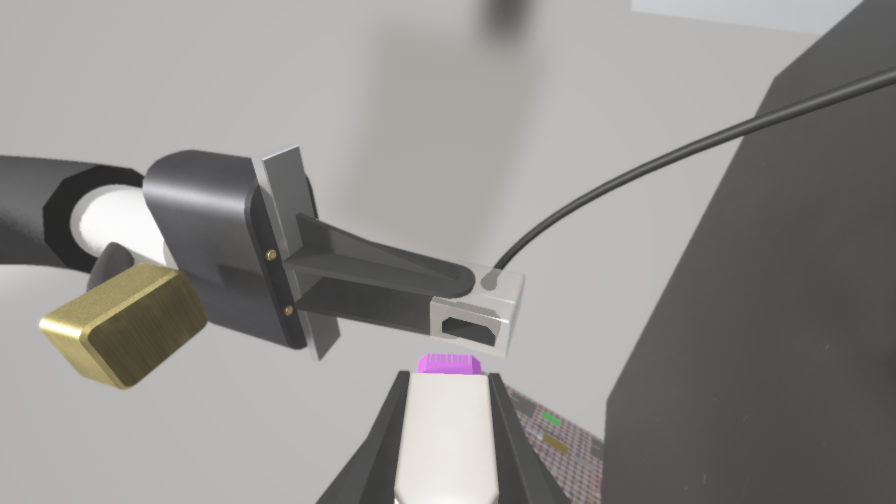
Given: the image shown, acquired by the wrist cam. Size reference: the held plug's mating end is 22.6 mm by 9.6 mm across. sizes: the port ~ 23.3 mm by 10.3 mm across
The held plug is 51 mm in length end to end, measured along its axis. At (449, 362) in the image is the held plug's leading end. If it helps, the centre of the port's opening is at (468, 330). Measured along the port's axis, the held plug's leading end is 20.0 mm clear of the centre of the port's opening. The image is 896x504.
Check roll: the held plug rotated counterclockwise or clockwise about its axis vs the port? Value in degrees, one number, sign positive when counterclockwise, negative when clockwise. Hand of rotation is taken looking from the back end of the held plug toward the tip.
0
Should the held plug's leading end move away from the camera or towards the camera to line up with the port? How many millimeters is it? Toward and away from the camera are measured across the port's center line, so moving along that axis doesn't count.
away, 2.2 mm
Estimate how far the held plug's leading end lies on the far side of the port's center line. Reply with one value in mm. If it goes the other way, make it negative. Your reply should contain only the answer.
-2.2
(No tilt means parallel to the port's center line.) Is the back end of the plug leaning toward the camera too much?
Yes
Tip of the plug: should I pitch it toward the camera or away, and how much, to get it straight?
Toward, 6°
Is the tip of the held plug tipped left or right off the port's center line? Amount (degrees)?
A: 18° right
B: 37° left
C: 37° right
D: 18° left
D
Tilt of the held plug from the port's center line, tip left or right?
left
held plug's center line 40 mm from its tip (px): (446, 480)
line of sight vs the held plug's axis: 49°
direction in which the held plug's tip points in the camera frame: [0.02, -0.53, 0.85]
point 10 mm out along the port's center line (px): (460, 348)
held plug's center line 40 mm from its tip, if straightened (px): (399, 472)
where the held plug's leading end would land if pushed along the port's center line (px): (466, 325)
